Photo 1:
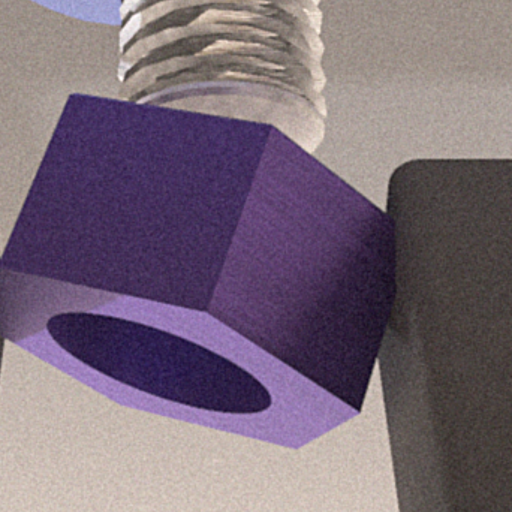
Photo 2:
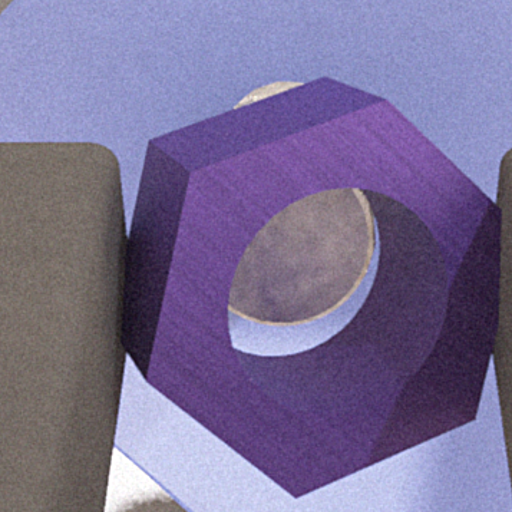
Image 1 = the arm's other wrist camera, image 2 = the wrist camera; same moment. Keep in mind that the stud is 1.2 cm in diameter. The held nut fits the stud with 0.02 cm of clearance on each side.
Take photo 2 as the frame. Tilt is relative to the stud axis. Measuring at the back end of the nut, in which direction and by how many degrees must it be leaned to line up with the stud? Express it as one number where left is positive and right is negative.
+19°

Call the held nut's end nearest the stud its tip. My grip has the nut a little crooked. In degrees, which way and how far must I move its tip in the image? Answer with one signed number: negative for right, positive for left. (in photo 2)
-19°
